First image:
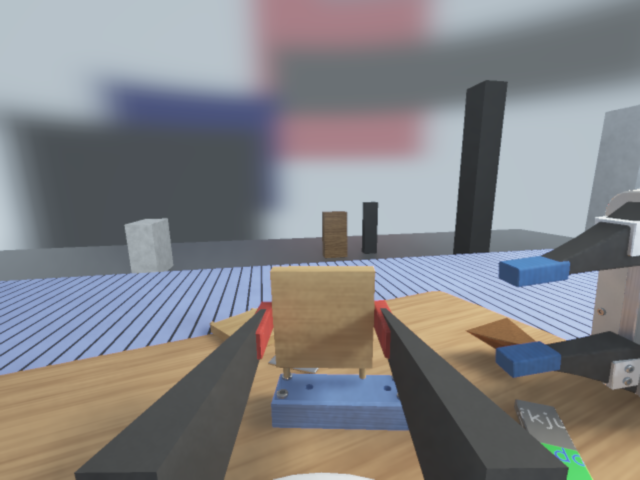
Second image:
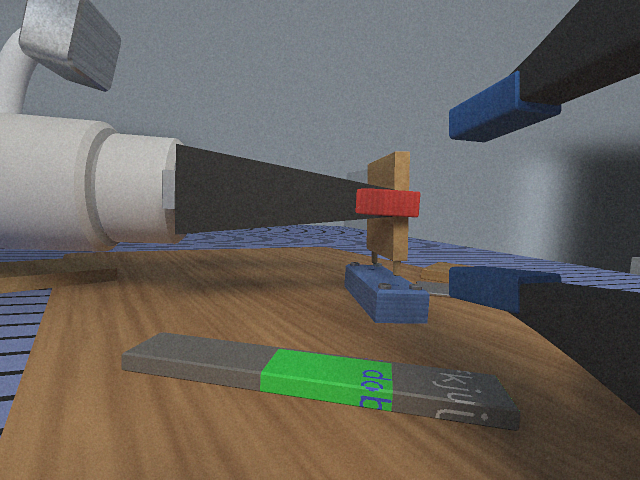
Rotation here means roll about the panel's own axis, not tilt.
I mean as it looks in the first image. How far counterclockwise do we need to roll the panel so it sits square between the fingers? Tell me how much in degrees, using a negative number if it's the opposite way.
+2
